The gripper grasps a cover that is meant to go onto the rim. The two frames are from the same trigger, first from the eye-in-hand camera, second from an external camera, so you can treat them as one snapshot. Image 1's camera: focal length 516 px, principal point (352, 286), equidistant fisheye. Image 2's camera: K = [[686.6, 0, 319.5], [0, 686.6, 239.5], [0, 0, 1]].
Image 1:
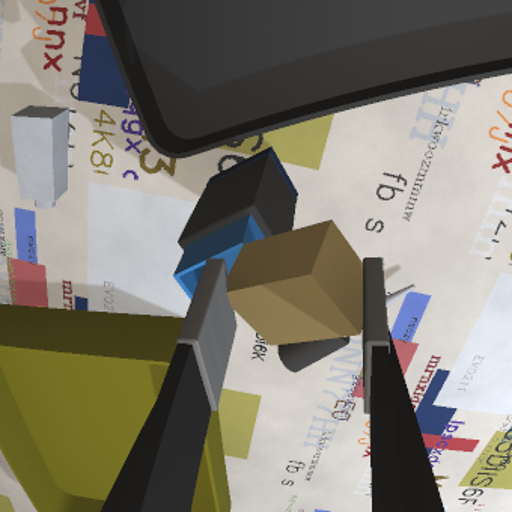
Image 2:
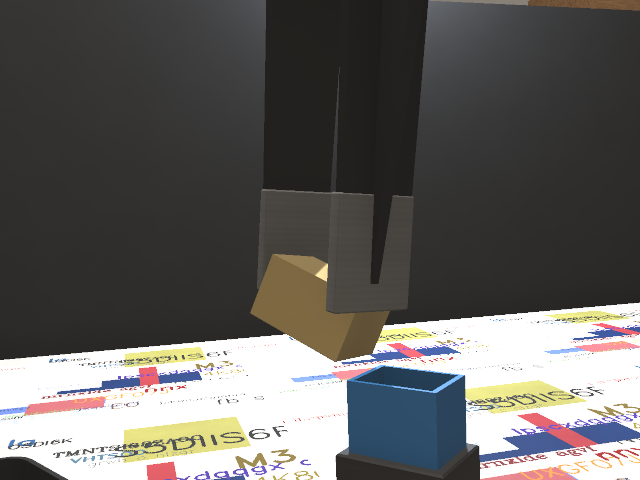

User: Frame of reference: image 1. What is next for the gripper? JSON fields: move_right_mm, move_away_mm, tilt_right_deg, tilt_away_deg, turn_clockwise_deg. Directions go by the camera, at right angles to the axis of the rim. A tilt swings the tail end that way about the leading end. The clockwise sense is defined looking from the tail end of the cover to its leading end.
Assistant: {"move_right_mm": -26.2, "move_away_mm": 21.3, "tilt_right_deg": 11, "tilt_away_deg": -21, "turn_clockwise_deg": 3}
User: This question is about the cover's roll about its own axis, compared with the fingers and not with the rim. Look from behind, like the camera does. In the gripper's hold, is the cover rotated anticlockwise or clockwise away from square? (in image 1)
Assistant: It's rotated anticlockwise by 30 degrees.
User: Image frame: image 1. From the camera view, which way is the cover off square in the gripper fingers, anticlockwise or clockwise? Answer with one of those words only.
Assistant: anticlockwise
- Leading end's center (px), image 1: (308, 261)
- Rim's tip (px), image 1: (222, 283)
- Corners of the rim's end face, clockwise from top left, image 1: (172, 276), (242, 242), (273, 291), (206, 320)
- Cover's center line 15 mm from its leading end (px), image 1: (293, 298)
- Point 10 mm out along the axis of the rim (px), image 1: (217, 300)
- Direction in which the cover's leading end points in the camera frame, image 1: [0.23, -0.76, 0.61]
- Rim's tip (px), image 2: (406, 377)
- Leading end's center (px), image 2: (311, 334)
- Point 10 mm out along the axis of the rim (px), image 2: (405, 344)
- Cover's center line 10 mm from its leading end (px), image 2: (323, 306)
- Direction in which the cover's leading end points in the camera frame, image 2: [-0.36, 0.92, 0.14]
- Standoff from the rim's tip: 10.2 mm
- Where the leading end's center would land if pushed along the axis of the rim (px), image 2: (313, 365)
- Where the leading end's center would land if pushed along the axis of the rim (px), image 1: (309, 245)
